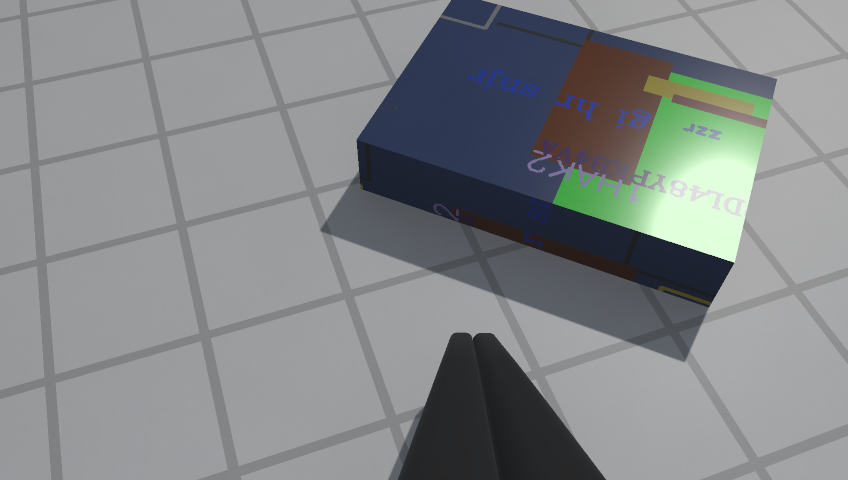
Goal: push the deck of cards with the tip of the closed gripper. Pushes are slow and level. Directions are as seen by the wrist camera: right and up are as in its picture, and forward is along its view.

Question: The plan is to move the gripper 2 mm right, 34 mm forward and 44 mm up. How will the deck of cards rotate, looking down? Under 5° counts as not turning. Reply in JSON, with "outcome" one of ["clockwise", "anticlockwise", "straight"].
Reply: {"outcome": "clockwise"}
